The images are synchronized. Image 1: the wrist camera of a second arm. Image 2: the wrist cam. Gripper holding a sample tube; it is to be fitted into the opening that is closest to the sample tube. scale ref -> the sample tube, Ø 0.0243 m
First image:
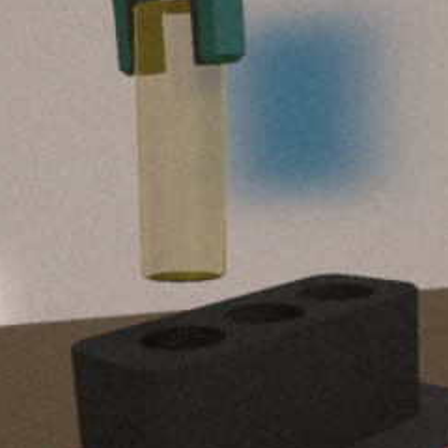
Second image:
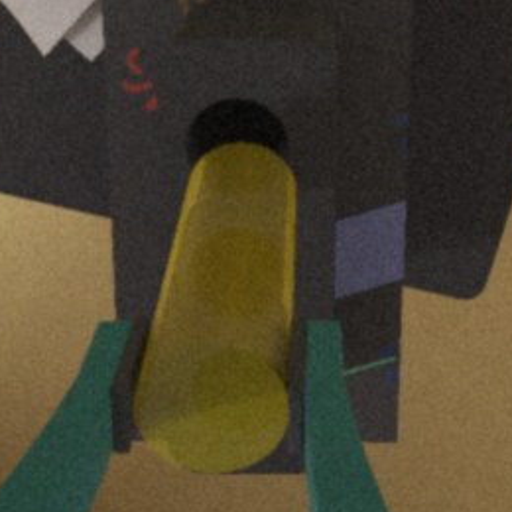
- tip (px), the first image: (183, 276)
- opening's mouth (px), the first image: (183, 337)
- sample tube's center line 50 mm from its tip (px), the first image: (179, 98)
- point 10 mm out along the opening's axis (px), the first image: (180, 303)
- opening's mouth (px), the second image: (237, 147)
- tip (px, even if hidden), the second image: (242, 190)
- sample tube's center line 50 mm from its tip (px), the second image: (224, 317)
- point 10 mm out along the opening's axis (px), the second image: (233, 162)
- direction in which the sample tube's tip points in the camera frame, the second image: [0.00, -0.31, 0.95]
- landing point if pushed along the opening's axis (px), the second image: (247, 163)
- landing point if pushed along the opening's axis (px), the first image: (188, 333)
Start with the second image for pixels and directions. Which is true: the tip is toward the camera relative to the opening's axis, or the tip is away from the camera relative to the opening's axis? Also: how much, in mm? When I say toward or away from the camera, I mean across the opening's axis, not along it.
away, 3.5 mm
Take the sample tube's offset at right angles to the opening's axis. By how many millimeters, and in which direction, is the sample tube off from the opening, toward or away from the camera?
3.5 mm away from the camera
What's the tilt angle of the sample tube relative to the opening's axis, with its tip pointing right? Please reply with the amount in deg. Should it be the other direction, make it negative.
-1
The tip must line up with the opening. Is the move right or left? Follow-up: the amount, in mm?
left, 3.2 mm
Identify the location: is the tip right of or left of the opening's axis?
right
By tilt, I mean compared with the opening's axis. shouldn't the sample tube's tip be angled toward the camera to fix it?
no
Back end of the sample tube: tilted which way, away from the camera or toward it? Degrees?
Away from the camera, 4°
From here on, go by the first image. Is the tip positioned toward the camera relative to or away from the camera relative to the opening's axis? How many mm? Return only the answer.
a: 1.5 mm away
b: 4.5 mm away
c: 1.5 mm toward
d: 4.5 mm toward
b
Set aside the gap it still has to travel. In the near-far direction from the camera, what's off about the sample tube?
It's too far from the camera.
